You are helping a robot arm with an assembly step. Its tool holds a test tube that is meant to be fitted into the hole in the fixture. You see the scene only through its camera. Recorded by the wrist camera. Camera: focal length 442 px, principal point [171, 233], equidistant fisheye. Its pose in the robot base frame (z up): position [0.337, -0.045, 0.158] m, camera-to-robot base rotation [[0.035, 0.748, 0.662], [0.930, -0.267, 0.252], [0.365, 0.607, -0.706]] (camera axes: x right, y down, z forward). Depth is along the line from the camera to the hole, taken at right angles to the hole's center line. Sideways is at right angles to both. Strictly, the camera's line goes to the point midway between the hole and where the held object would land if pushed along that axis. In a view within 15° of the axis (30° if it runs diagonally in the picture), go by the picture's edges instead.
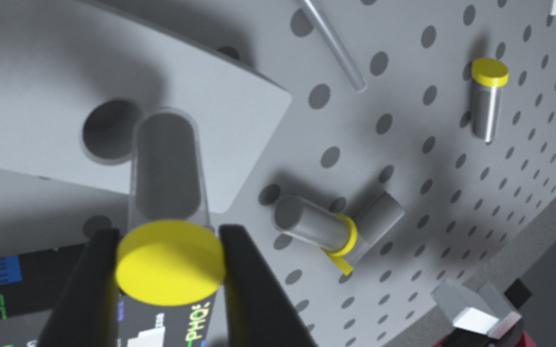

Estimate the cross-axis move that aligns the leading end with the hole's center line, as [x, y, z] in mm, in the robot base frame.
[2.1, -13.9, 0.0]
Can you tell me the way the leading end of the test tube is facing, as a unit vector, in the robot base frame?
[-0.13, 0.34, -0.93]
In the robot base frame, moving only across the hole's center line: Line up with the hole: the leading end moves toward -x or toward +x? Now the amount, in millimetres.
+x, 2.1 mm
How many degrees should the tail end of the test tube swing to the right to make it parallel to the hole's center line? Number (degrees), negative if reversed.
21
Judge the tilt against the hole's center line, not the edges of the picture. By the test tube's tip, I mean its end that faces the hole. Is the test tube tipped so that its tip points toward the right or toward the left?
Its tip points toward the right.
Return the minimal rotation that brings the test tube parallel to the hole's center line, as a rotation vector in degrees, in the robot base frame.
[-20, -8, 0]
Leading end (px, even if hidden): [165, 132]
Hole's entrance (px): [115, 132]
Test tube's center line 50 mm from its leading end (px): [170, 254]
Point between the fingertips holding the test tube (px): [169, 230]
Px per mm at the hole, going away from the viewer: 2.5
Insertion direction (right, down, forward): [-0.37, -0.61, 0.71]
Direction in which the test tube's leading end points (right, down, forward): [-0.03, -0.76, 0.65]
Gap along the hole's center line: 11.3 mm
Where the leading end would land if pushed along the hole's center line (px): [154, 118]
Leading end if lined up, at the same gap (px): [125, 147]
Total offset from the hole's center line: 14.1 mm
